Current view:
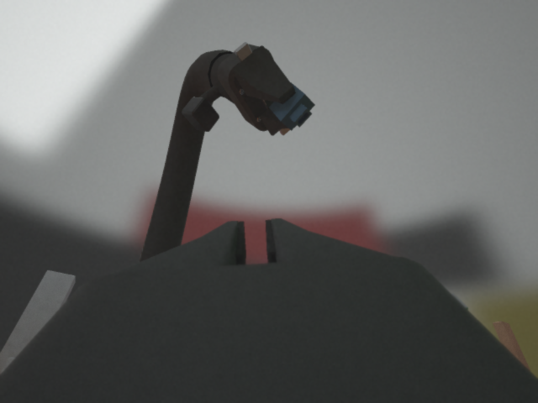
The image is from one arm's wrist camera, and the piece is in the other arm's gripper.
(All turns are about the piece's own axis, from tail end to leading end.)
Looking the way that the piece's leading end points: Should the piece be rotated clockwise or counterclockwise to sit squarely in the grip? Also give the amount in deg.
17° counterclockwise

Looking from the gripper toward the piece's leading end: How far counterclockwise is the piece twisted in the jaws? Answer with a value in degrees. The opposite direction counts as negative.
-17

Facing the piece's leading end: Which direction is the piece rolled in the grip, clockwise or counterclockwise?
Counterclockwise

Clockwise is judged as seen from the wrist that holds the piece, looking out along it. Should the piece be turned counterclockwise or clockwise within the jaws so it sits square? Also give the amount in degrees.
17° counterclockwise
